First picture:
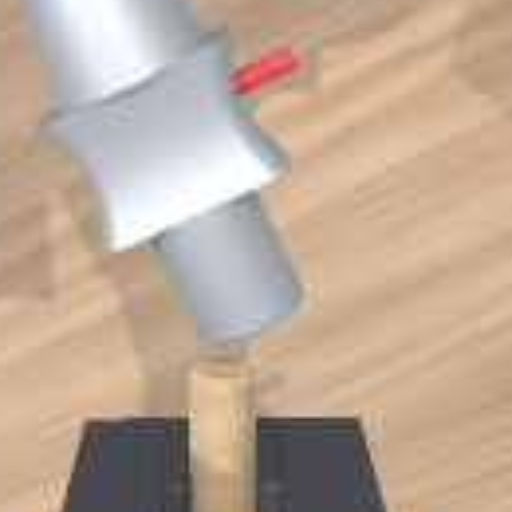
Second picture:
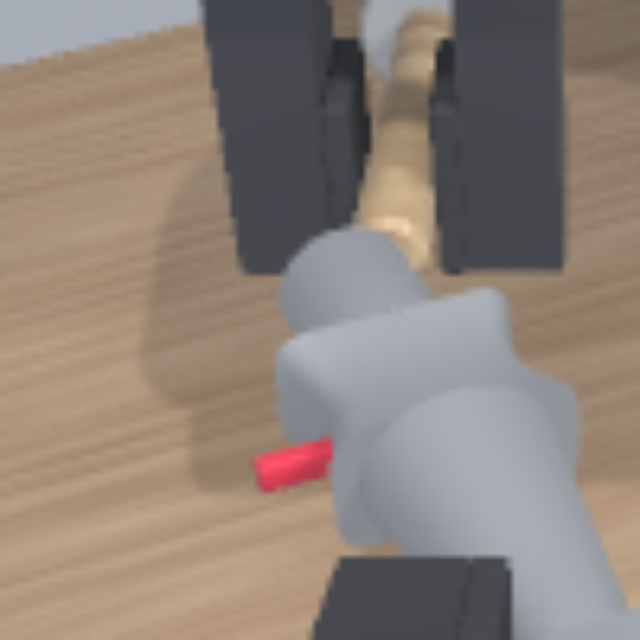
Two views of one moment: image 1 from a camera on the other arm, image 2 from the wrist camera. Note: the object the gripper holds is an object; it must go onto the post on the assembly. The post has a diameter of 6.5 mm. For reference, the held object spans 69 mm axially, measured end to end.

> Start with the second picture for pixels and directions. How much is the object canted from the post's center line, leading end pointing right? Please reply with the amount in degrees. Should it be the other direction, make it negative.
-25.3

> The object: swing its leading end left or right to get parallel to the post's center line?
right
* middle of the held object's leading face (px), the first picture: [253, 317]
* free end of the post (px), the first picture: [222, 368]
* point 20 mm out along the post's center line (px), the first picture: [220, 165]
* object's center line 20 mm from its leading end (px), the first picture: [158, 124]
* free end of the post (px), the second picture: [387, 255]
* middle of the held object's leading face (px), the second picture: [343, 283]
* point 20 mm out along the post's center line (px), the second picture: [361, 391]
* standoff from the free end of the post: 5.5 mm
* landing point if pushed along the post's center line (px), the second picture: [350, 249]
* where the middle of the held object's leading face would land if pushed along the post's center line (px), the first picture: [253, 370]

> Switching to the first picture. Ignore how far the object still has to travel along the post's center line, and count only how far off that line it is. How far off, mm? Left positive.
-3.0 mm

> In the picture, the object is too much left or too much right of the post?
Too much right
